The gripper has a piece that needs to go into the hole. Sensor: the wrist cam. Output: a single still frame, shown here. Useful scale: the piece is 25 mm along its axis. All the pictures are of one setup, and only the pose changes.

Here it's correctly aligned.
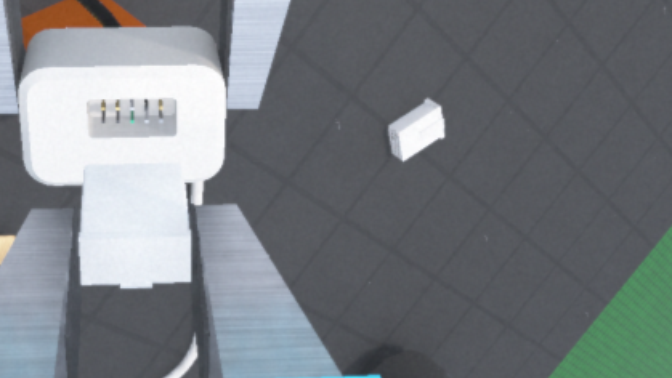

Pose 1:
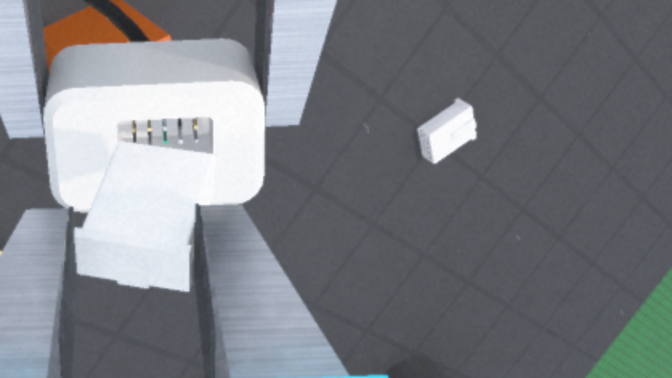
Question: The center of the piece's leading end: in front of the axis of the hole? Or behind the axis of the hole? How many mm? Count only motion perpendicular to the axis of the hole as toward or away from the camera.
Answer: In front, 2 mm
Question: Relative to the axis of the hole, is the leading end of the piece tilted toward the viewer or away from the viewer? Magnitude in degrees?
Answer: Toward, 12°
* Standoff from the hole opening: 13 mm

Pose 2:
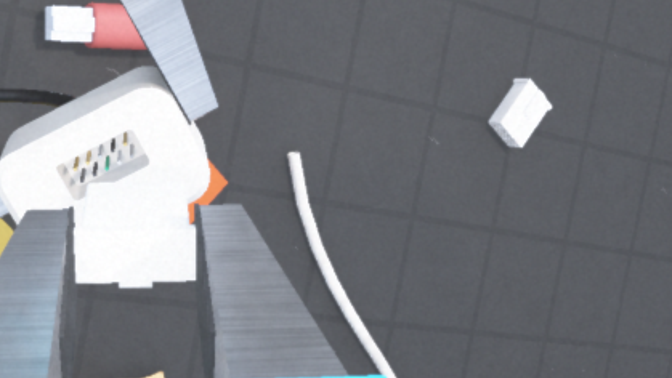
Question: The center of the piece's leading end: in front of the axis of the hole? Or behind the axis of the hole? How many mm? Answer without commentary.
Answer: In front, 2 mm
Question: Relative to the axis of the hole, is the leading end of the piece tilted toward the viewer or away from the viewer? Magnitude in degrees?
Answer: 0°
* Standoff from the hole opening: 27 mm
